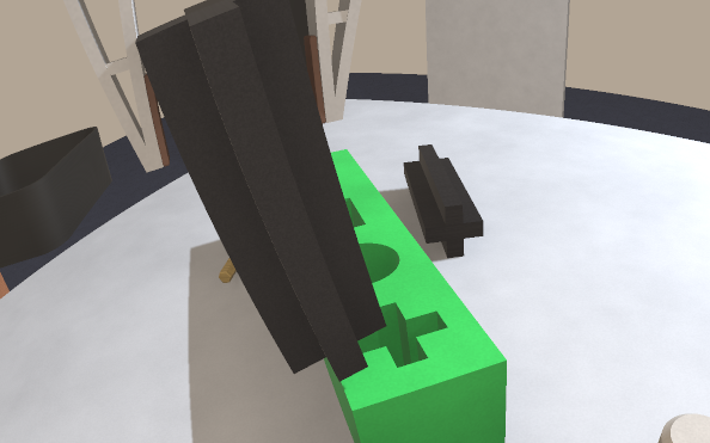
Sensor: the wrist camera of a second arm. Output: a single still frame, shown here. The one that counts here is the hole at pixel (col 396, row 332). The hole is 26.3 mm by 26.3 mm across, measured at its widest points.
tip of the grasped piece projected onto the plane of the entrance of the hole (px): (338, 355)
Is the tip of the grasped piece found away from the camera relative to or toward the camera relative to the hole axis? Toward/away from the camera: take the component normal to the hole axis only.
toward
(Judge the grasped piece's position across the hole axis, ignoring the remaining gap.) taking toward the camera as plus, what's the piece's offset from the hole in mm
+5 mm
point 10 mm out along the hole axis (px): (391, 301)
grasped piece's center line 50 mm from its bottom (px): (262, 168)
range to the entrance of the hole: 14.3 cm
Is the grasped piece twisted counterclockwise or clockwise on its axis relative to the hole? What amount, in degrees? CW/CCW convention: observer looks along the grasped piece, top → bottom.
counterclockwise, 5 degrees
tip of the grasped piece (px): (335, 340)
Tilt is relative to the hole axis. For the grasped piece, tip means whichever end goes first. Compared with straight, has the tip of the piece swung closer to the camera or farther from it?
farther
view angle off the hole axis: 52 degrees
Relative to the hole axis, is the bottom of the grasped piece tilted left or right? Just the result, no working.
right
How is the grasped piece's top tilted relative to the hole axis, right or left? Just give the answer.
left
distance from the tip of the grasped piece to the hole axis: 17 mm
